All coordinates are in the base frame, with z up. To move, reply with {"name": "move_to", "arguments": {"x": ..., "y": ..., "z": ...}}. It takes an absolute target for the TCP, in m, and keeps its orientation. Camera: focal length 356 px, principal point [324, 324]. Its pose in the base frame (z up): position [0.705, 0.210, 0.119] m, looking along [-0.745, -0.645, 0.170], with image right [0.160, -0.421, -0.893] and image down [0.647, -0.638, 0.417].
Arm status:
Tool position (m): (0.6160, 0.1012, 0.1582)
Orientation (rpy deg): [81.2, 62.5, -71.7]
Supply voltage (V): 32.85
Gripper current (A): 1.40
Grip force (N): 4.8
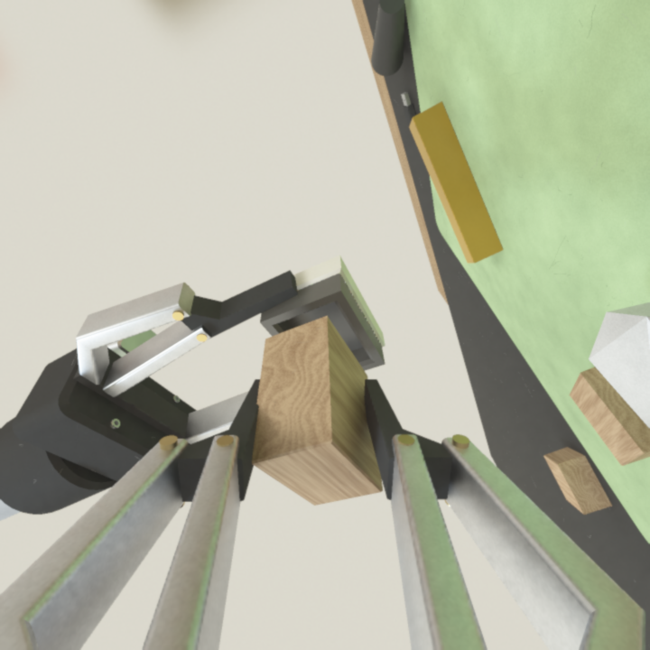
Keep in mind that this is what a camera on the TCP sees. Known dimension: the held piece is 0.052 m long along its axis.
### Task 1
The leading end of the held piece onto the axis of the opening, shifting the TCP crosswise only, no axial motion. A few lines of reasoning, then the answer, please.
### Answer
Now at (0.6160, 0.1012, 0.1582)
Move by (0.0000, -0.0083, 0.0000)
x: 0.6160 + 0.0000 = 0.6160
y: 0.1012 - 0.0083 = 0.0929
z: 0.1582 + 0.0000 = 0.1582
Final answer: {"name": "move_to", "arguments": {"x": 0.6160, "y": 0.0929, "z": 0.1582}}
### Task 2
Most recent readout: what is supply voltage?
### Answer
32.85 V
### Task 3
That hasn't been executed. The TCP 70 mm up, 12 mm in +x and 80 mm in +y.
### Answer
{"name": "move_to", "arguments": {"x": 0.6280, "y": 0.1812, "z": 0.2282}}
